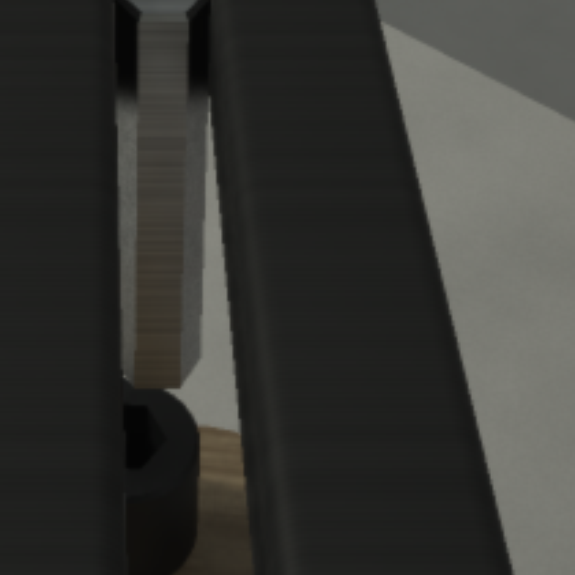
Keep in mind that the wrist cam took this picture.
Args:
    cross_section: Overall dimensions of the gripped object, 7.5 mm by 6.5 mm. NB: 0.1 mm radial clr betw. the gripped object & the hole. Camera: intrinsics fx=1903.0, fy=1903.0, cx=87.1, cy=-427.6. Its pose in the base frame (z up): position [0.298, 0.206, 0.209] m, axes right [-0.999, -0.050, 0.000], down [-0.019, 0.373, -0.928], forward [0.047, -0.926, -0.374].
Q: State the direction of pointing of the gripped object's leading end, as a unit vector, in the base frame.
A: [0.00, 0.00, -1.00]

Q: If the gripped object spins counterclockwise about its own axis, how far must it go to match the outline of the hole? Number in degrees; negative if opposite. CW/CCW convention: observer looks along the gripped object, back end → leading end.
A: -6

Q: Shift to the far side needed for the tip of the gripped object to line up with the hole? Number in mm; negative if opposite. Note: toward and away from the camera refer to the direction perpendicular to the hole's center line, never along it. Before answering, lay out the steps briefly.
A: Leading end at [155, 362], hole at [120, 435]
Gap along the axis ≈ 5.4 mm
Pushed straight in, it lands at [154, 412]
Its miss has a component of 24.2 px to the far side
Scale that way ≈ 9.35 px/mm
Offset = 24.2 / 9.35 = 2.6 mm
=> -2.6

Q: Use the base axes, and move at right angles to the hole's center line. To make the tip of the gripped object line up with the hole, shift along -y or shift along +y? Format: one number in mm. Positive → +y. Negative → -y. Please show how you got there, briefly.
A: Move right ≈ -2.9 mm, along [-1.00, -0.02, 0.00]
Move to the far side ≈ -2.6 mm, along [0.02, -1.00, 0.00]
y: -2.9 × -0.02 + -2.6 × -1.0 = 2.7 mm
=> 2.7

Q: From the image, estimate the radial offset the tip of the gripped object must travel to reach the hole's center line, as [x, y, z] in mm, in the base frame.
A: [2.8, 2.6, 0.0]

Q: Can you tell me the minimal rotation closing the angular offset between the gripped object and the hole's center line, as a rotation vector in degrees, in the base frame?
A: [0, 0, 0]
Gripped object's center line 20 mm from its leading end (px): [159, 169]
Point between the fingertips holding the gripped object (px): [159, 1]
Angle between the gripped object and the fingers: 90°
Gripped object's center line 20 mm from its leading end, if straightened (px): [159, 169]
